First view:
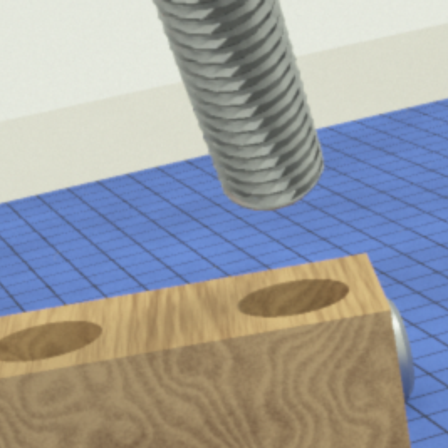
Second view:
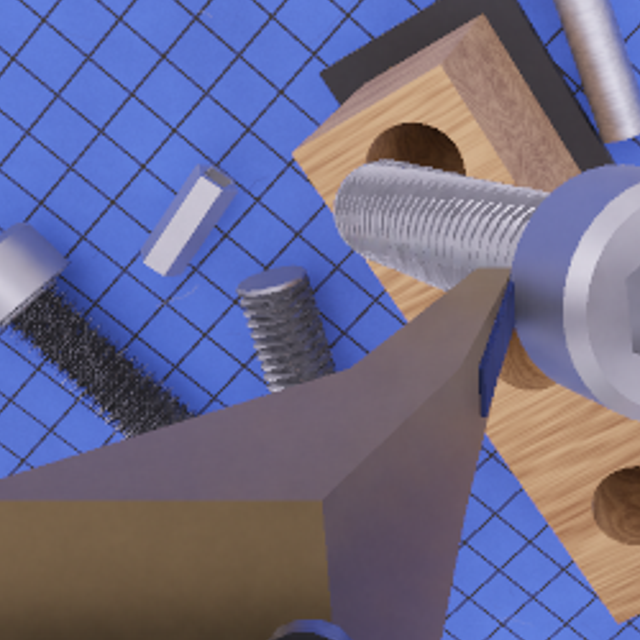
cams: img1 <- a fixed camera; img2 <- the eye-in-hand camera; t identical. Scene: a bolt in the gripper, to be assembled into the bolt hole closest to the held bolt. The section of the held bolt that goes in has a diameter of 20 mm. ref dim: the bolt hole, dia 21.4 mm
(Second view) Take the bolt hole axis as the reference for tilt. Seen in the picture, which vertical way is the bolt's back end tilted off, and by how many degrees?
Up, 9°
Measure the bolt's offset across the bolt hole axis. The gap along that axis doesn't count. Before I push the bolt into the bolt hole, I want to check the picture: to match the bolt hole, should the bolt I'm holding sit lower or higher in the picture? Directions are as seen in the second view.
higher
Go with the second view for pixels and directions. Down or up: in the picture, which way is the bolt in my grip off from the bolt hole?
down
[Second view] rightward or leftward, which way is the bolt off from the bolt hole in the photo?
leftward
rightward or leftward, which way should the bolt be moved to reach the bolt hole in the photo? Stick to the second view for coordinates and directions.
rightward
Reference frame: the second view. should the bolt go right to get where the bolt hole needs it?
yes
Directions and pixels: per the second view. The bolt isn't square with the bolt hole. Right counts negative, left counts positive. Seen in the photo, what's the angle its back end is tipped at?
-31°
